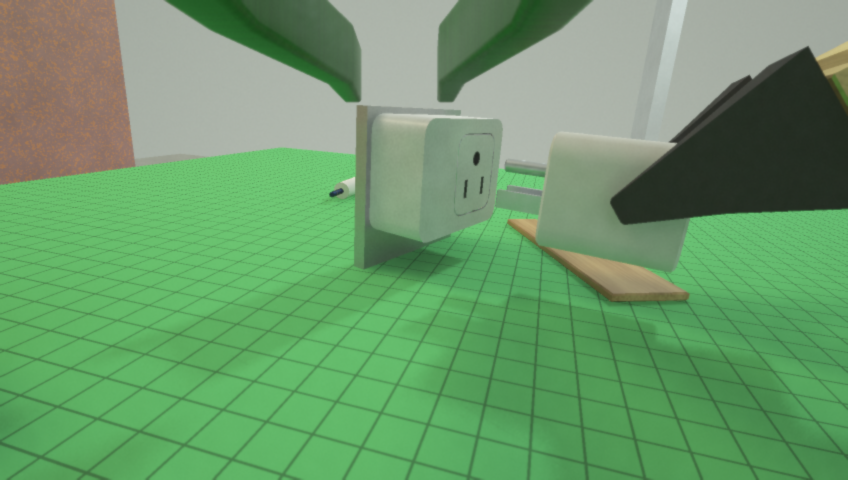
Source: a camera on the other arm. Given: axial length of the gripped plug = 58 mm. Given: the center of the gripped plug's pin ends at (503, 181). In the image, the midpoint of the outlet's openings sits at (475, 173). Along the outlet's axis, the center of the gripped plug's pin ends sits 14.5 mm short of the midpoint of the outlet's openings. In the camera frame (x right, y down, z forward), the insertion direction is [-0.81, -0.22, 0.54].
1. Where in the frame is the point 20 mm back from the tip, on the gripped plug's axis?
(560, 190)
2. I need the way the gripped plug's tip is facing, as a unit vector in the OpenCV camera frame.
[-0.89, -0.20, 0.40]
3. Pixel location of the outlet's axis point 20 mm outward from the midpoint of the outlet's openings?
(523, 181)
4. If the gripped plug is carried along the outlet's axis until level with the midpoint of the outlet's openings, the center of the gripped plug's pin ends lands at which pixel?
(468, 175)
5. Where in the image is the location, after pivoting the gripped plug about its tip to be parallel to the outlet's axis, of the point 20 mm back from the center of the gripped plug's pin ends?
(558, 190)
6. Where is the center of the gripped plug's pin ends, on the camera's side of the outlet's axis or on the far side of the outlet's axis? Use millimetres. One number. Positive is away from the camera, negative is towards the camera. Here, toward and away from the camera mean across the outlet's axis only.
-5
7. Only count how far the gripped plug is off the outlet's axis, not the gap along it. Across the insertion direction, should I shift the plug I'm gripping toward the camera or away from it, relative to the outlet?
I should shift it away from the camera.
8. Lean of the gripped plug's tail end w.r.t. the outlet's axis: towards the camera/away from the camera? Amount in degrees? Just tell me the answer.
9.5° away
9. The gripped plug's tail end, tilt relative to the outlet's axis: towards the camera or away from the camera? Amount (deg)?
9.5° away
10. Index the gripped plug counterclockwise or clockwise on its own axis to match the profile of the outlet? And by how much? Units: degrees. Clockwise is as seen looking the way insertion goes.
1.1° counterclockwise
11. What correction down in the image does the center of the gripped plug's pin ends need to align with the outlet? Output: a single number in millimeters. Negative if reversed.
-1
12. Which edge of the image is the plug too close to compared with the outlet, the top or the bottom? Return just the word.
bottom
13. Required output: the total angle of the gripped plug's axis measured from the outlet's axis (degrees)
9.5
